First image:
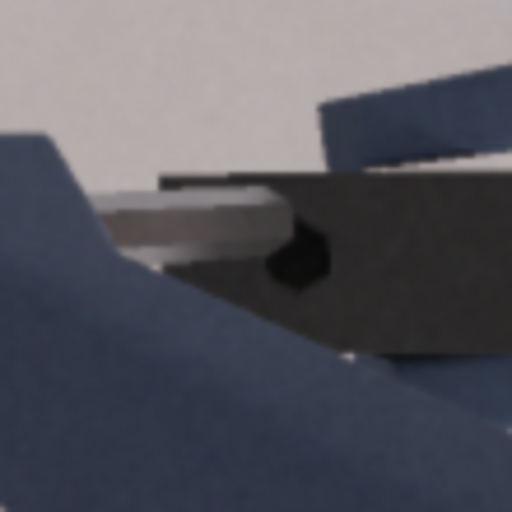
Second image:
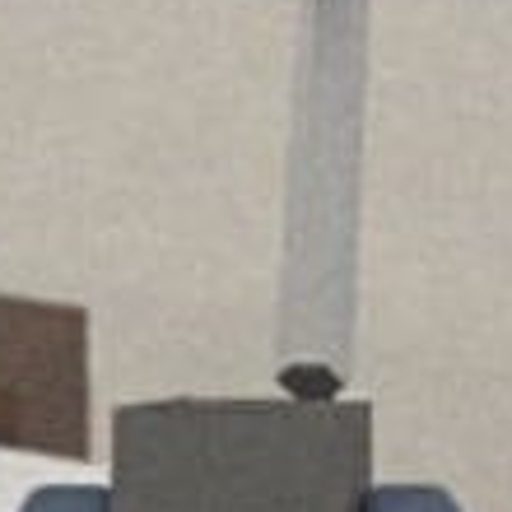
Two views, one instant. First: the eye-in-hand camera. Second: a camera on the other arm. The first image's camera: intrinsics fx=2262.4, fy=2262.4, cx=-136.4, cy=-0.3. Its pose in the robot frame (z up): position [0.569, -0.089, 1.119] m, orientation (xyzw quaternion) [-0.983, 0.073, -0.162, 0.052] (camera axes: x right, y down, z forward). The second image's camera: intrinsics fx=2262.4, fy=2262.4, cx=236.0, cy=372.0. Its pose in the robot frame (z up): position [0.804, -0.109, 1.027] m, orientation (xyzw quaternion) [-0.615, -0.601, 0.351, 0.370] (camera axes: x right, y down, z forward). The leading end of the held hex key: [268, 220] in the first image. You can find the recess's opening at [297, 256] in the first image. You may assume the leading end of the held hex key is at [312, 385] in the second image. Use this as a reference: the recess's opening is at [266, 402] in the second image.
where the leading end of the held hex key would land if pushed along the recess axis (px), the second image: [311, 402]
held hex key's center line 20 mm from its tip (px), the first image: [136, 228]
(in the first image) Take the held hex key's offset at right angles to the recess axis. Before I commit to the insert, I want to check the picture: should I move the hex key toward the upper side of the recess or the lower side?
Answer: Move it toward the lower side in the picture.
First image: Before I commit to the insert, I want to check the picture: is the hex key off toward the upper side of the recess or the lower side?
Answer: It's off toward the upper side in the picture.
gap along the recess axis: 1.3 mm
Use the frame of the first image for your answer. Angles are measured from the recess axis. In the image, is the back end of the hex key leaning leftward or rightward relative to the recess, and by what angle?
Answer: Leftward, 31°
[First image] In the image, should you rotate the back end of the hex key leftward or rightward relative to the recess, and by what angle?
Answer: Rightward, 31°
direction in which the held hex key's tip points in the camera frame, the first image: [0.65, 0.04, 0.76]
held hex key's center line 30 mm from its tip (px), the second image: [331, 56]
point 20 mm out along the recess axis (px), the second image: [272, 123]
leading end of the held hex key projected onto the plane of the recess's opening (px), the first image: [268, 220]
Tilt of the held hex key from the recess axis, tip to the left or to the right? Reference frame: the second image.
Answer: left
